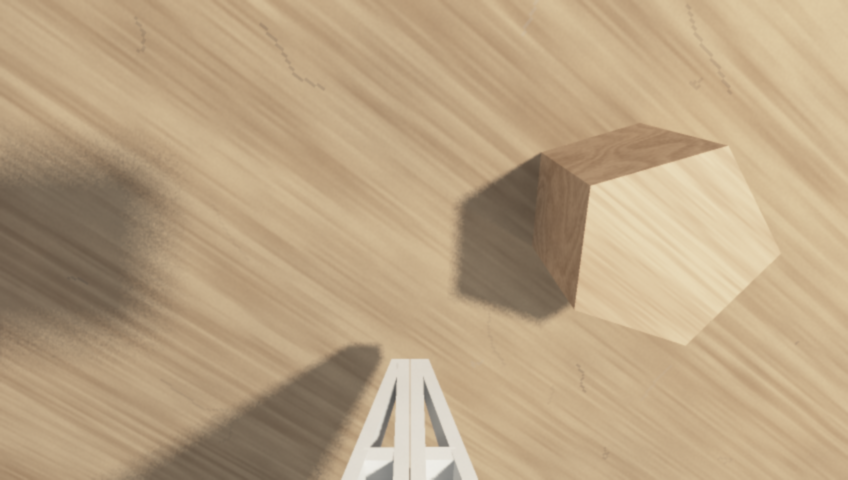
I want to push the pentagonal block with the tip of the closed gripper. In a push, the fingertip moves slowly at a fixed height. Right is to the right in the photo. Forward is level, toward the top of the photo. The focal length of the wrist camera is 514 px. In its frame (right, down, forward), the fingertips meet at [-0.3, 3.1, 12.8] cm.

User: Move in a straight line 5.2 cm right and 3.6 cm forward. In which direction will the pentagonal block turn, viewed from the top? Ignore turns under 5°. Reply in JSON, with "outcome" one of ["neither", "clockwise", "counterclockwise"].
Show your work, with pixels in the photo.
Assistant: The push goes from [410, 366] to [637, 227].
In the photo, it goes mostly right.
The center of mass is at [631, 222]. Projected to the push's height, it's at [637, 226].
The push's line passes through the center of mass.
Pushing right, through the center of mass, slides it with almost no turn.
Answer: {"outcome": "neither"}
